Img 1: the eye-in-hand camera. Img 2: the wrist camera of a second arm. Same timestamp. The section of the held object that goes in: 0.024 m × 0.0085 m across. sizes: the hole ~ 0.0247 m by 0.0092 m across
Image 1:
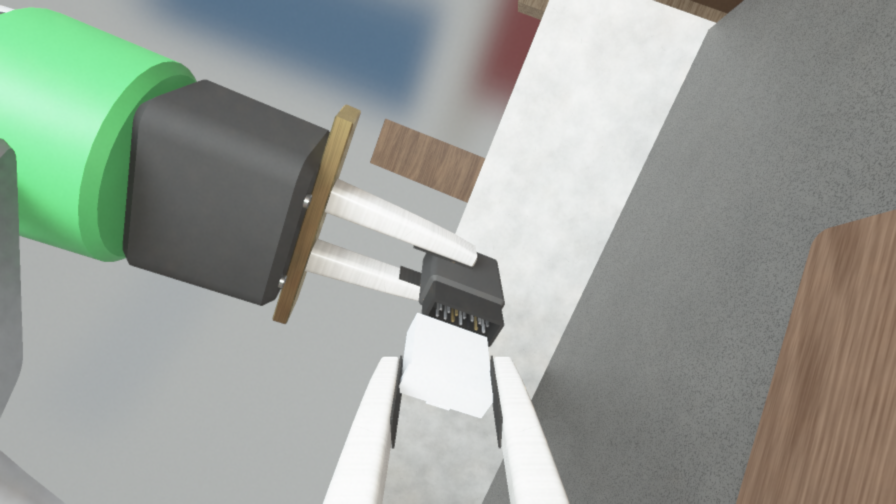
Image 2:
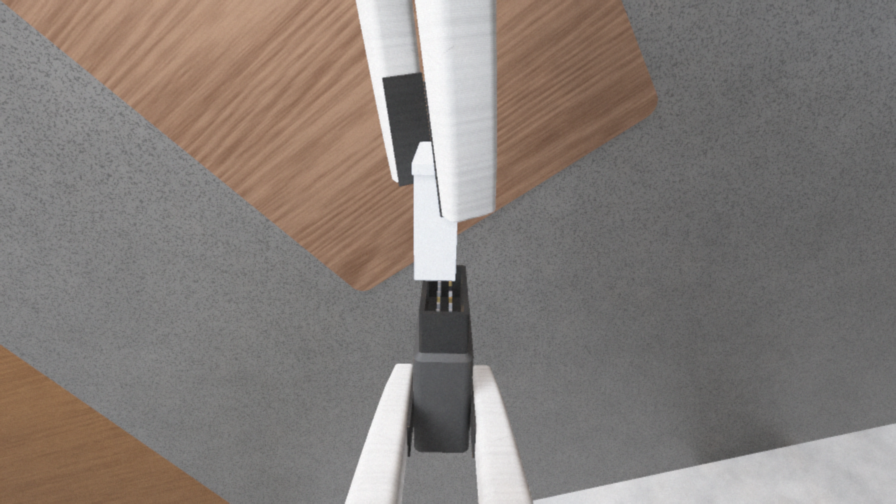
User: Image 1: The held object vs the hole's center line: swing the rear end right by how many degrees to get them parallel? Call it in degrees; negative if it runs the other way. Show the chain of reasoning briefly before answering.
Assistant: Leading end at [447, 334]
20 mm back along its center line: [446, 381]
If it were straight, that would be at [446, 381]
The difference has a component of 0.3 px left
At about 3.57 px/mm, that's 0.3 / 3.57 = 0.1 mm
Its rear end leans asin(0.1 / 20) = 0° that way
Final answer: 0
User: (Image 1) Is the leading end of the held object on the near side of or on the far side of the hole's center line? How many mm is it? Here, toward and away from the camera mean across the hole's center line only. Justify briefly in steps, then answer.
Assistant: Image 1: leading end at [447, 334], hole at [462, 323]
Image 2: leading end at [436, 257], hole at [444, 286]
Let g be the gap along the axis, d the offset away from image 1's camera, and s the offset to the right in image 1
s ≈ -5.2 mm
In image 1 it looks 3.2 mm out along the axis: 0.63 g + 0.77 d + 0.02 s = 3.2
In image 2 it looks -2.2 mm across the axis (right is positive): 0.9 d - 0.43 s = -2.2
Solving: g = 11.3 mm, d = -4.9 mm
Final answer: 4.9 mm to the near side
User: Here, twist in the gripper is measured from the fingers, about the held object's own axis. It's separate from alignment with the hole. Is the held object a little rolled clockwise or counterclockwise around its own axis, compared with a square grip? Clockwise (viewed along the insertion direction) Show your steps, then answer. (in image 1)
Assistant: Across its leading end, its midline runs from [412, 322] to [480, 346]
Square in the fingers, that would run from [409, 334] to [484, 334]
So it's rolled about 24° clockwise
Final answer: Clockwise
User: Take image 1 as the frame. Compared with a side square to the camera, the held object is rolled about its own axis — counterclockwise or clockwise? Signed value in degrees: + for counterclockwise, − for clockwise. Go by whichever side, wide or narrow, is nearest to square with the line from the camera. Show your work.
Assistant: Across its leading end, its midline runs from [412, 322] to [480, 346]
Square to the camera, that would run from [409, 333] to [484, 334]
So it's rolled about 23° clockwise
Final answer: -23
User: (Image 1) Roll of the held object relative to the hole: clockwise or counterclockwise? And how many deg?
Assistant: 0°
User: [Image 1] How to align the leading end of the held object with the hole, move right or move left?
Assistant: Right
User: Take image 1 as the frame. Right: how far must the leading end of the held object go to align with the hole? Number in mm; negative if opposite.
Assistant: 5.2
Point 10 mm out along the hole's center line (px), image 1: [463, 343]
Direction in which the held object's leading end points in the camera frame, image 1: [0.01, -0.50, 0.87]
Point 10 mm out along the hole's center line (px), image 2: [445, 251]
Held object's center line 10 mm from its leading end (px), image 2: [436, 217]
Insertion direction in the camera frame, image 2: [-0.02, 0.92, 0.39]
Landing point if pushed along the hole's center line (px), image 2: [435, 299]
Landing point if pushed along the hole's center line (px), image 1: [447, 312]
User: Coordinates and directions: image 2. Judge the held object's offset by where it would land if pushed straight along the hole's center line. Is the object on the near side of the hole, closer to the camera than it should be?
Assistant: Yes
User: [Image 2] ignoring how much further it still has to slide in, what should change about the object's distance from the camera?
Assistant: make it farther
